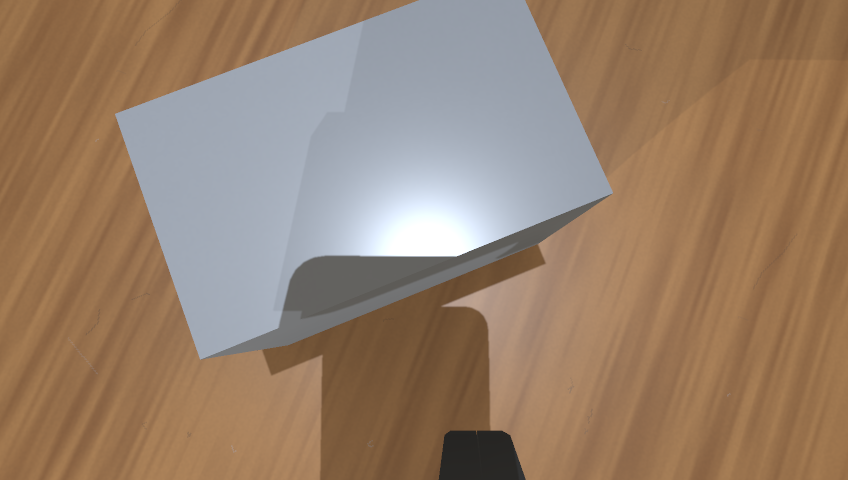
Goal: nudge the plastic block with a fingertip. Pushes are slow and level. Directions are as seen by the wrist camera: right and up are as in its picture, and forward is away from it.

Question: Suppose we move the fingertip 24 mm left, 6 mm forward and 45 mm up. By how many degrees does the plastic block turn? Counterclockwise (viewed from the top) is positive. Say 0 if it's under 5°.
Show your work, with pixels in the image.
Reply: The push goes from (475, 439) to (345, 184).
In the image, it goes mostly up.
The center of mass is at (376, 194). Projected to the push's height, it's at (374, 189).
The push's line passes left of the center of mass.
Pushing up, left of the center of mass, turns it clockwise.
Answer: -25
